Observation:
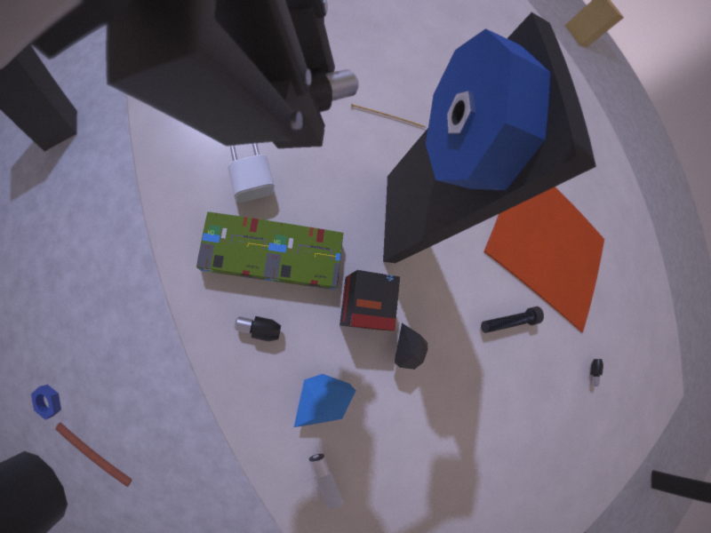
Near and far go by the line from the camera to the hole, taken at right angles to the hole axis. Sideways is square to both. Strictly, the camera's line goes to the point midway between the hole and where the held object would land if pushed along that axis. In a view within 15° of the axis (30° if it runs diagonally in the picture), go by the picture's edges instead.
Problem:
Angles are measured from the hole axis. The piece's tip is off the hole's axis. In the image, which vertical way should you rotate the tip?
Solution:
Down
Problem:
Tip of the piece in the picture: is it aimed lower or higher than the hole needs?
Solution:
higher
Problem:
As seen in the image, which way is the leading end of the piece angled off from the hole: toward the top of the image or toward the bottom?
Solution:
top
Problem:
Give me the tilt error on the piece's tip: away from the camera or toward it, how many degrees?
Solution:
Away from the camera, 24°
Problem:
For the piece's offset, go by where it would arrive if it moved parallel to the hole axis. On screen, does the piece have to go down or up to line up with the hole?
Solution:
Down
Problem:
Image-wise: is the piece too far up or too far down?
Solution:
Too far up
